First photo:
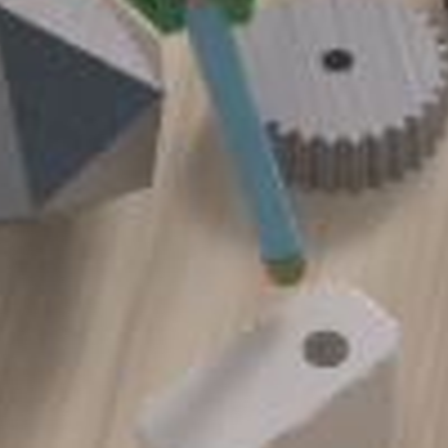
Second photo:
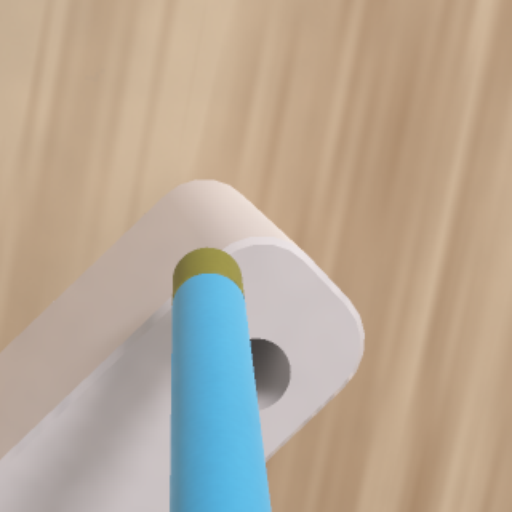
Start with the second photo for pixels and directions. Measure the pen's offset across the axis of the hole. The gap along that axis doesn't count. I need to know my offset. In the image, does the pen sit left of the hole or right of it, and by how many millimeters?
Left of it, 7.0 mm

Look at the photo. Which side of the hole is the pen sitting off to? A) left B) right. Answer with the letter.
A

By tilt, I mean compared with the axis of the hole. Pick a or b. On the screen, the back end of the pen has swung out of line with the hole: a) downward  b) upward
a

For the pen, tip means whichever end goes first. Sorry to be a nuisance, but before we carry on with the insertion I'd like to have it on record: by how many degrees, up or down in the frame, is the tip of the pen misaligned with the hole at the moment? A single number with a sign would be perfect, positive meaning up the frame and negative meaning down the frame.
+4.4°

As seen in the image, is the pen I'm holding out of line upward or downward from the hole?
upward

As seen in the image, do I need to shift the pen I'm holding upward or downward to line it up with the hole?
downward

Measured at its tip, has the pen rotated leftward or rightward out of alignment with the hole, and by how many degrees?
Rightward, 10.0°

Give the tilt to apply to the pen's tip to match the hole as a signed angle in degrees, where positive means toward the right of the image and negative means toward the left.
-10.0°
